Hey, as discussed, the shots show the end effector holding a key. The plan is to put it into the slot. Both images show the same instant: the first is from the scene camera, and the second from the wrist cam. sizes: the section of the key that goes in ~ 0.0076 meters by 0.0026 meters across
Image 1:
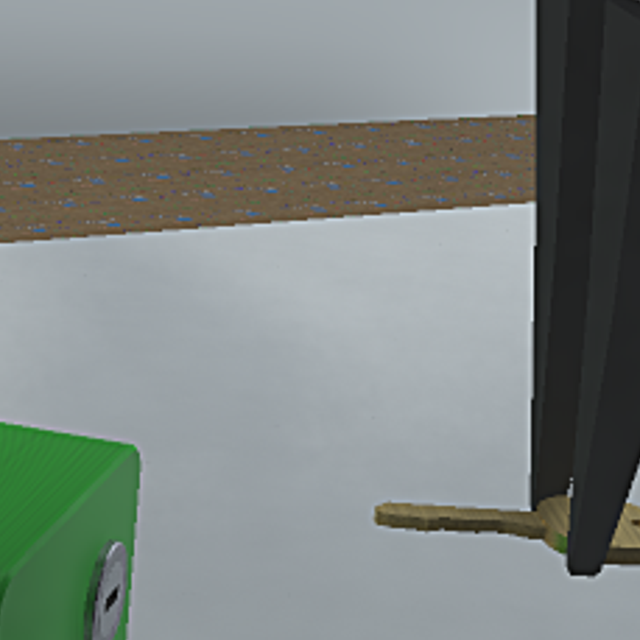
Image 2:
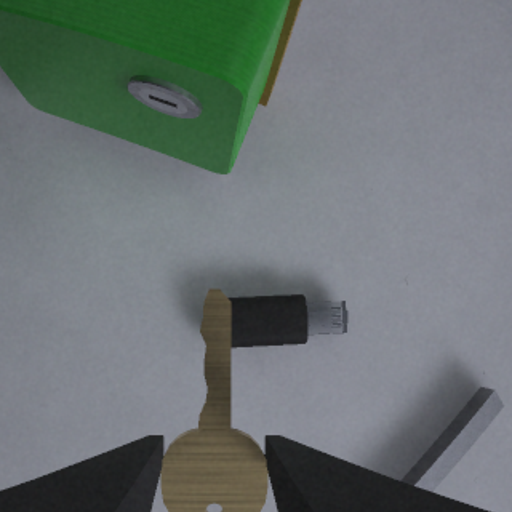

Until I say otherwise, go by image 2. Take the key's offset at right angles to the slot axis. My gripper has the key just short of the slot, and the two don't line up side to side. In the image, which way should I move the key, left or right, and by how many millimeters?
Left, 28.4 mm
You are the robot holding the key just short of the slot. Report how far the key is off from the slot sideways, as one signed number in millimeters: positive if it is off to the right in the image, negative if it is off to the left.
+28.4 mm
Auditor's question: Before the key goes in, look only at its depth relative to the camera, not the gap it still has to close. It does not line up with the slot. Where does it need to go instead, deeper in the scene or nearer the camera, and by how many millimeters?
Deeper in the scene, 15.9 mm
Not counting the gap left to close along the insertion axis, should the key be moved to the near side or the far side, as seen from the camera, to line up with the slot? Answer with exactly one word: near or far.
far
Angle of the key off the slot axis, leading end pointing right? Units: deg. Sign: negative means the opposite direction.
-21.2
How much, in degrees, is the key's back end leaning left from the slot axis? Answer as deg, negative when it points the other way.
-21.2
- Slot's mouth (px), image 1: (111, 598)
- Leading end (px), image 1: (375, 515)
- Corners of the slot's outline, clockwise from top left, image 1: (118, 583), (117, 598), (104, 614), (105, 599)
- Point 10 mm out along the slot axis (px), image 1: (164, 608)
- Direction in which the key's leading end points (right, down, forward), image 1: [-0.99, -0.08, -0.15]
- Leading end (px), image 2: (214, 289)
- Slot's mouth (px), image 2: (163, 101)
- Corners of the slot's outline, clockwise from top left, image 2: (148, 94), (177, 104), (177, 108), (149, 98)
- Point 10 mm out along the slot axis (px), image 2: (148, 135)
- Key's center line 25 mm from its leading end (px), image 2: (214, 399)
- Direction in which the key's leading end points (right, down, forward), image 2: [0.00, -1.00, 0.00]
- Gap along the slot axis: 41.3 mm
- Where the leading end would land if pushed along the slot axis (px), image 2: (277, 125)
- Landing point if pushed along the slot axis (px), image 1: (162, 479)
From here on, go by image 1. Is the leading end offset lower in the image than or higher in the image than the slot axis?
Higher
